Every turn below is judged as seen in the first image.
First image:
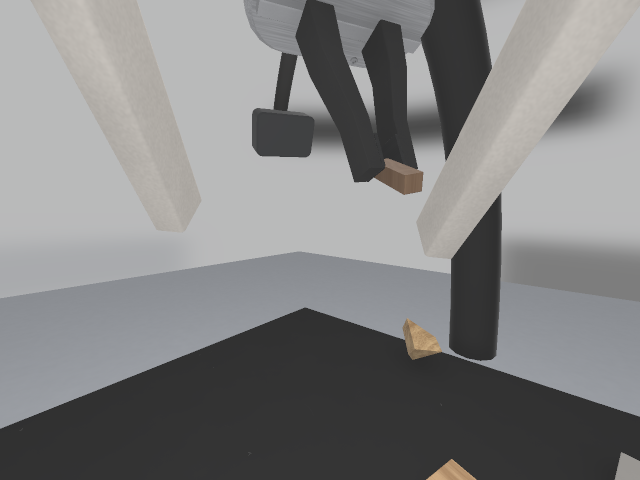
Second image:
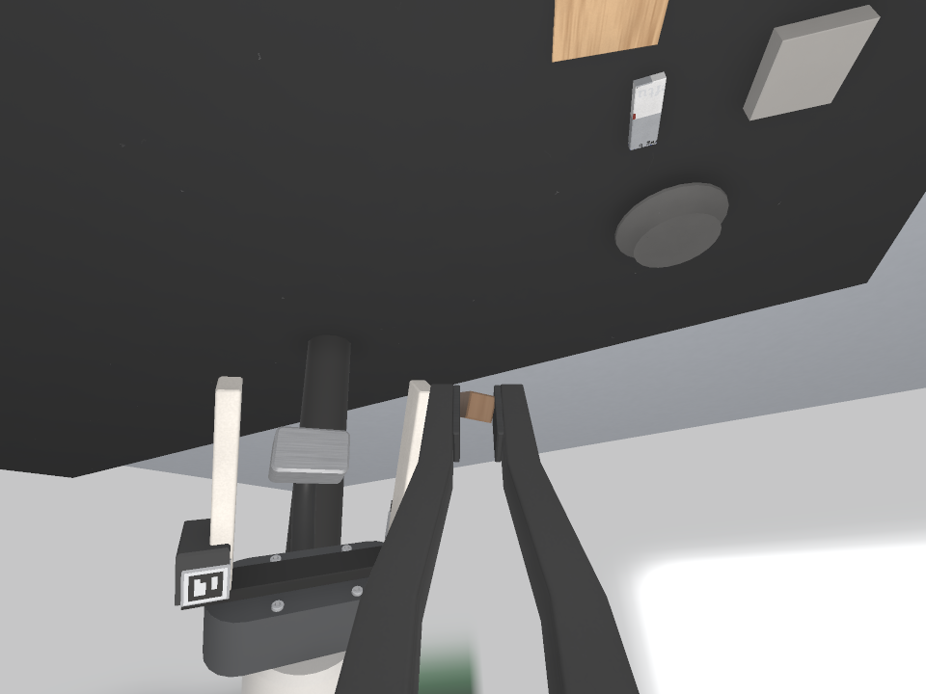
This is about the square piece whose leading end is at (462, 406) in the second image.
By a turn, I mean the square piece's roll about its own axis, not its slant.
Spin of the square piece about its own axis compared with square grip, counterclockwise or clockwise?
Counterclockwise
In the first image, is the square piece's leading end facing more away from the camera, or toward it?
Toward
